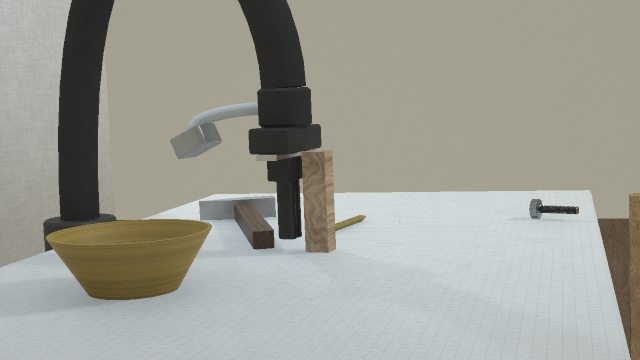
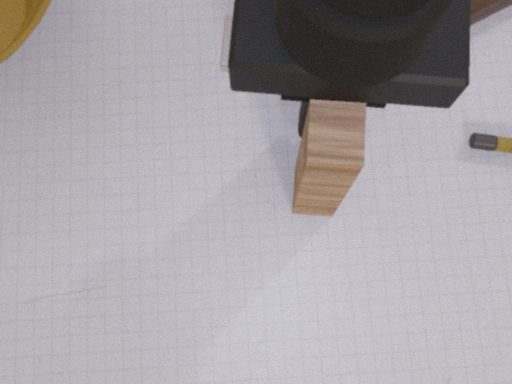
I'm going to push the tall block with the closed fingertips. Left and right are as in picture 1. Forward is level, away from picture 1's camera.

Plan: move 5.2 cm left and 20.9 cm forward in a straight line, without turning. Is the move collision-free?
No
